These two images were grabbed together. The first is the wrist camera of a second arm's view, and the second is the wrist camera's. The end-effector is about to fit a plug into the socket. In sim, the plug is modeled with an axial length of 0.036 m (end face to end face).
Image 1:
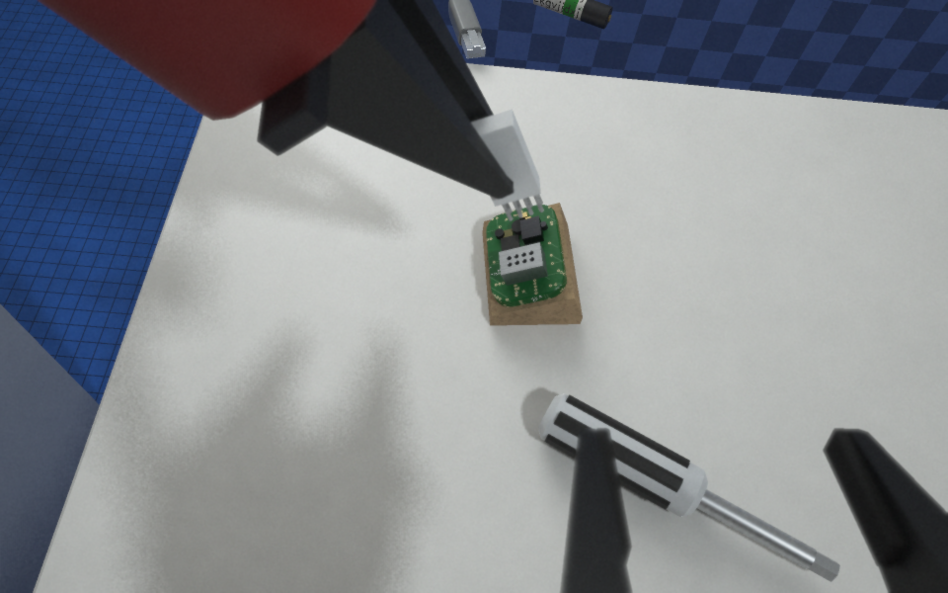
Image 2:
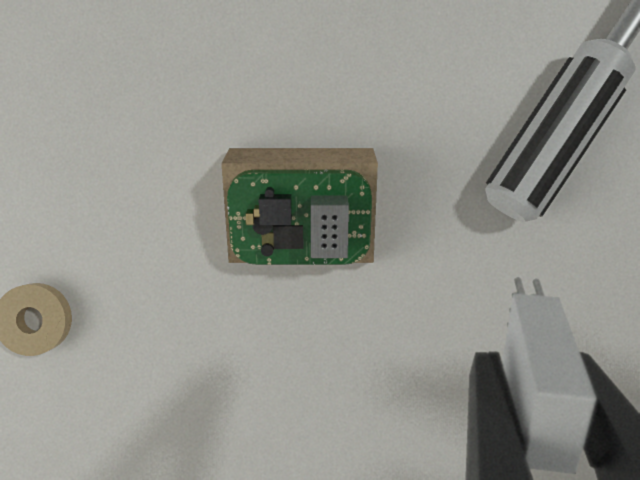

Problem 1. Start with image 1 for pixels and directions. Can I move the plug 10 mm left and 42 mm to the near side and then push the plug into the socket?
Not yet. That move goes the wrong way. Tilt the plug's back end 10° to the near side, pivoting on its tip. Shift the plug 10 mm left and 42 mm to the far side. Then slide it straight in.
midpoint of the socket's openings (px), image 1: (520, 258)
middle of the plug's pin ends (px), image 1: (525, 211)
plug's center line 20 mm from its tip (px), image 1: (506, 166)
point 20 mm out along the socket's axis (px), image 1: (508, 234)
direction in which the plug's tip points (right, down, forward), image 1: [0.36, 0.60, 0.72]
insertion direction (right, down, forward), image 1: [0.32, 0.47, 0.82]
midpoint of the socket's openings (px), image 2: (329, 232)
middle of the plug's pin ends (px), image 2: (522, 303)
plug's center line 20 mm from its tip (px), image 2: (539, 365)
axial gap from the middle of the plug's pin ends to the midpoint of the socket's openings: 81 mm
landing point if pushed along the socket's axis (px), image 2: (445, 175)
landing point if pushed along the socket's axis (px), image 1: (575, 322)
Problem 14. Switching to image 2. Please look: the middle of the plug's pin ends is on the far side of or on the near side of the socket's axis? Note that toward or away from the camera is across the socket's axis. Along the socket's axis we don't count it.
near side
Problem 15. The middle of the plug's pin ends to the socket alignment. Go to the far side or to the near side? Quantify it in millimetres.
8 mm to the far side
